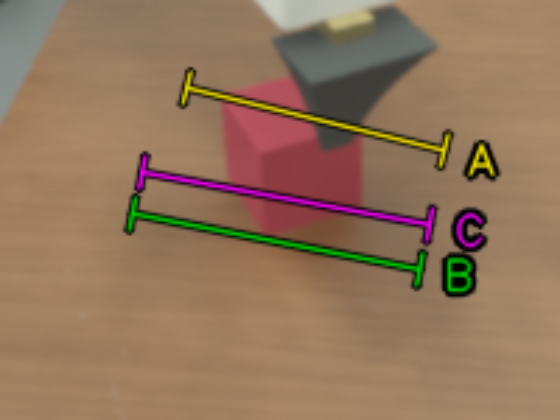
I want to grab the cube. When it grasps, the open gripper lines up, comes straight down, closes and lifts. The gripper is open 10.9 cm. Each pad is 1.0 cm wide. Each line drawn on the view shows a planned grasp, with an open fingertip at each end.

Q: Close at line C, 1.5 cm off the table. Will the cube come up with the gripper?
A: No
